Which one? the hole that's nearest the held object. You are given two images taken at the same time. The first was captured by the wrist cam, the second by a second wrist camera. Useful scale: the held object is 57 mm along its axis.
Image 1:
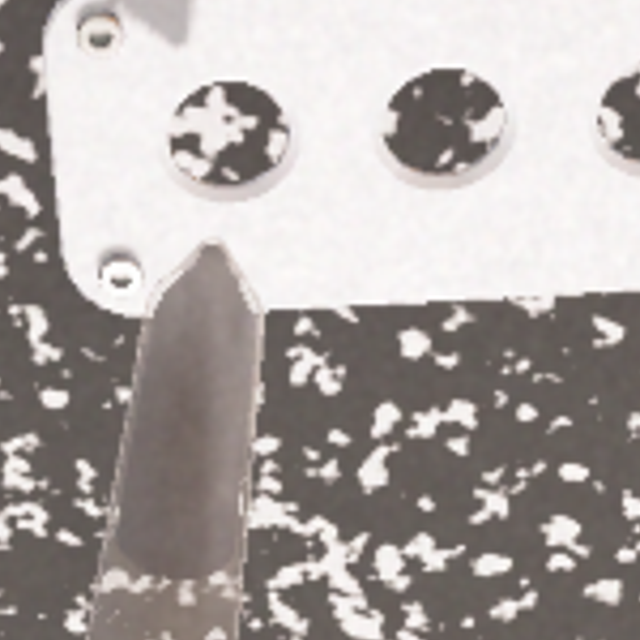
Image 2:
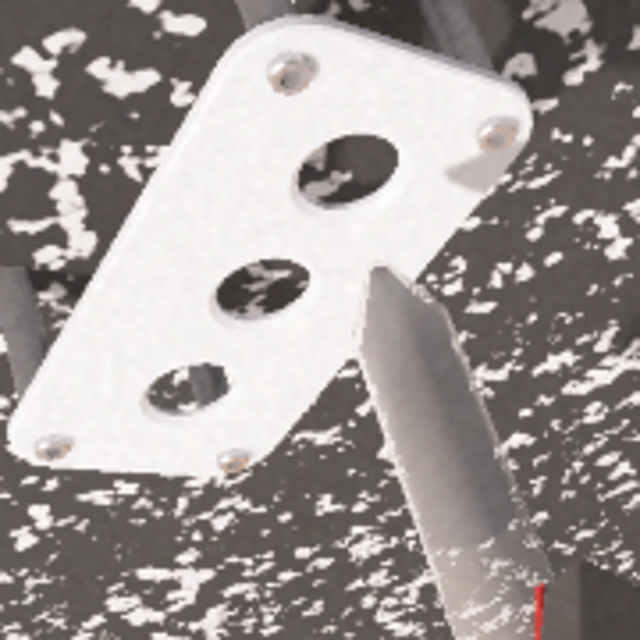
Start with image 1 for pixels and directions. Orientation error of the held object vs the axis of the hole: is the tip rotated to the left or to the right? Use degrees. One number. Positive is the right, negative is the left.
7.3
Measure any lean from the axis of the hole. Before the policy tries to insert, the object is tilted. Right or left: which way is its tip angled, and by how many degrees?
Right, 7.3 degrees
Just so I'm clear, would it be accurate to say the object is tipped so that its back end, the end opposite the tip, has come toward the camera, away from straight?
No
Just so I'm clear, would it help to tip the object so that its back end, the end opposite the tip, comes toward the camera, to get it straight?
Yes
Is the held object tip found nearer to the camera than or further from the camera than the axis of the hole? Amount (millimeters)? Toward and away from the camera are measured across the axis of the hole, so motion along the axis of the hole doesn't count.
further, 2.8 mm
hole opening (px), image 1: (228, 139)
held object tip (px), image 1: (213, 248)
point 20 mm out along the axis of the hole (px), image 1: (240, 256)
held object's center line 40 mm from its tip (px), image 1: (163, 632)
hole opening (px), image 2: (351, 178)
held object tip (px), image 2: (377, 268)
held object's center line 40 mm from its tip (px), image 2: (498, 591)
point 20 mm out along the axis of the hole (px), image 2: (407, 333)
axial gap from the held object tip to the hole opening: 14.0 mm
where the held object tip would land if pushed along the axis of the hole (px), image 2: (339, 159)
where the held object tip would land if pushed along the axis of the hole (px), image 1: (208, 167)
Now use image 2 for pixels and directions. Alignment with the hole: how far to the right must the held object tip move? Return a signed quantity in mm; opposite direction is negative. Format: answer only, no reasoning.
0.6
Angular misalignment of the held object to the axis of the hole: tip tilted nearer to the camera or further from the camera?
further
